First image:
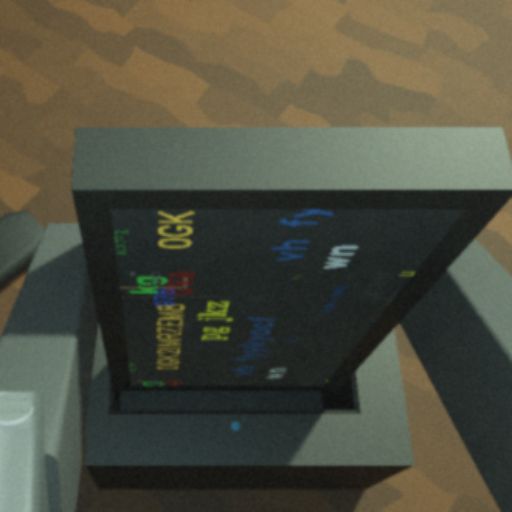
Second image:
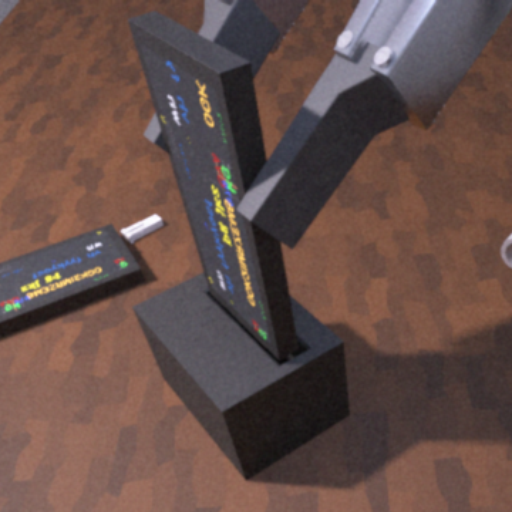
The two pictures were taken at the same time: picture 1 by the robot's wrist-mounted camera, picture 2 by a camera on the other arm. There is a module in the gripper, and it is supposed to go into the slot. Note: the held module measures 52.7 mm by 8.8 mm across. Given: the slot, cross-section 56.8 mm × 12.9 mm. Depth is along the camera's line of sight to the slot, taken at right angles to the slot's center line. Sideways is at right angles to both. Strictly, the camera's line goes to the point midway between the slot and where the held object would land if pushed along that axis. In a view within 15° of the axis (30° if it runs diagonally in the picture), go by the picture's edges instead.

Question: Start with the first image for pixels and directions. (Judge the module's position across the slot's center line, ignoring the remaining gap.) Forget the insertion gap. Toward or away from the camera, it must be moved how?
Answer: Toward the camera
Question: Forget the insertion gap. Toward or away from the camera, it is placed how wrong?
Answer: Too far away from the camera
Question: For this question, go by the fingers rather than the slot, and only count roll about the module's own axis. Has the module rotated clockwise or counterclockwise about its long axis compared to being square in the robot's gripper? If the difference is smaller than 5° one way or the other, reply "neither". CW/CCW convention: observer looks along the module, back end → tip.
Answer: neither
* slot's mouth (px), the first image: [233, 382]
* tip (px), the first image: [224, 372]
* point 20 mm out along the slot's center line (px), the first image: [242, 358]
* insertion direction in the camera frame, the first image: [0.00, 0.45, 0.89]
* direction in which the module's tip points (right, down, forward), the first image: [0.00, 0.45, 0.89]
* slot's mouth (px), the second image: [254, 317]
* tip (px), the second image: [252, 319]
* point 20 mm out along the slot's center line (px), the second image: [244, 276]
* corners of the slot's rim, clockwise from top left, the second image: [205, 290], [231, 277], [308, 348], [279, 364]
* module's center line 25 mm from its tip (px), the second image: [239, 266]
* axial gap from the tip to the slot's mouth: 2 mm
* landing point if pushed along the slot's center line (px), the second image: [252, 322]
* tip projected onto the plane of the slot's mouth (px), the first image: [224, 374]
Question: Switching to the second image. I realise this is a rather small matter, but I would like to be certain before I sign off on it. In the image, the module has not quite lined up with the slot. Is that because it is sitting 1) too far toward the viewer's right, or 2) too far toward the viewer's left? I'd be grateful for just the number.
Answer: 2
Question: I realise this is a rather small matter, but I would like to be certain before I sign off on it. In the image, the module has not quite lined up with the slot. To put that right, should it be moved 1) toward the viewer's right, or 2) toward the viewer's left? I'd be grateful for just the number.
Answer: 1
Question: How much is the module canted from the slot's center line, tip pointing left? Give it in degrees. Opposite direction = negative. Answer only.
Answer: 0.0
